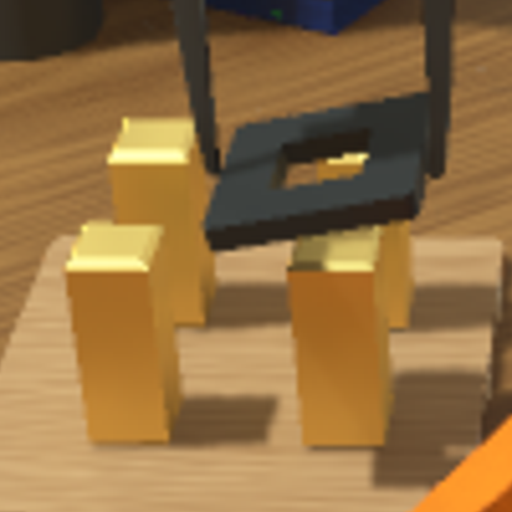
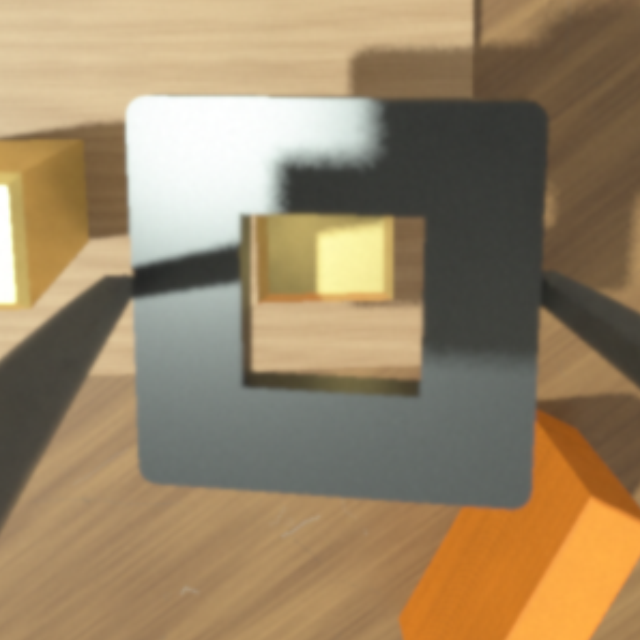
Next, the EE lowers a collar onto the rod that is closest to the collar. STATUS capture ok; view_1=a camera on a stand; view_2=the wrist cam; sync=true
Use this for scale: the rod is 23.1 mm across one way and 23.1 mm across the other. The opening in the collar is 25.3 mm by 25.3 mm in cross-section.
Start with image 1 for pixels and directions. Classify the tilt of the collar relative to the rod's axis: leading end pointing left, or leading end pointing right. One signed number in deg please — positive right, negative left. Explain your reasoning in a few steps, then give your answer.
Leading end at (328, 182)
10 mm back along its center line: (317, 149)
If it were straight, that would be at (325, 148)
The difference has a component of 7.6 px left
At about 3.82 px/mm, that's 7.6 / 3.82 = 2.0 mm
Its rear end leans asin(2.0 / 10) = 12° that way, so its leading end points right
Answer: +12

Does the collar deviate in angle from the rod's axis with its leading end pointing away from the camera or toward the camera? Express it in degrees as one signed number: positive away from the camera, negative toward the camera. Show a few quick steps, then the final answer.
If it were straight, the collar would be seen about 61° from end-on
It's seen about 63° from end-on
Its rear end leans 63 - 61 = 2° away from the camera, so its leading end points toward the camera
Answer: -2

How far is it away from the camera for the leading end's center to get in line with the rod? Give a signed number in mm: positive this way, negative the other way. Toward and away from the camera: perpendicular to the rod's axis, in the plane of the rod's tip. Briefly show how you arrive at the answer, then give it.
Leading end at (328, 182), rod at (334, 242)
Gap along the axis ≈ 20.9 mm
Pushed straight on, it lands at (333, 250)
Its miss has a component of 7.6 px toward the camera
Scale that way ≈ 1.88 px/mm
Offset = 7.6 / 1.88 = 4.0 mm
Answer: +4.0
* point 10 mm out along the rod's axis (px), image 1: (331, 210)
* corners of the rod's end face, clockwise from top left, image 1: (304, 224), (373, 225), (365, 261), (294, 260)
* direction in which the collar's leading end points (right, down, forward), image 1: [0.26, 0.82, 0.50]
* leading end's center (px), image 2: (336, 292)
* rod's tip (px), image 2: (325, 237)
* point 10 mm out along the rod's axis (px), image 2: (329, 249)
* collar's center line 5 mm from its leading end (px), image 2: (332, 301)
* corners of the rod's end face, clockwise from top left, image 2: (266, 181), (383, 178), (383, 291), (269, 294)
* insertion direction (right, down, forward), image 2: [-0.05, -0.18, 0.98]
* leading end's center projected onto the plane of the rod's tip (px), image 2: (327, 261)
